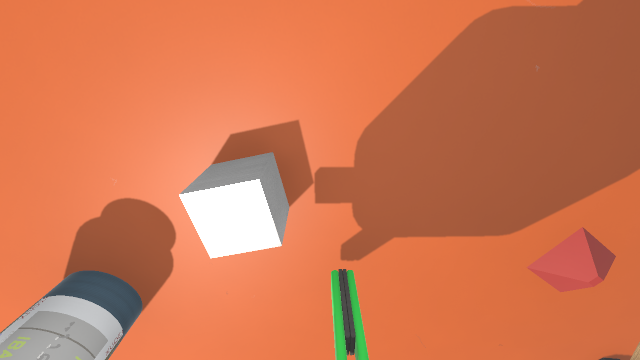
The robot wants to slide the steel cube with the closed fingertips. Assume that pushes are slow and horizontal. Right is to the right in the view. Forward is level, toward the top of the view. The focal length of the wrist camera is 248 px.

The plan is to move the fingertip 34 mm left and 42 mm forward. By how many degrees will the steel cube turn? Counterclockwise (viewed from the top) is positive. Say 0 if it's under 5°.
35

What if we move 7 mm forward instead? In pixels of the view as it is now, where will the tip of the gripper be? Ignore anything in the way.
[342, 265]
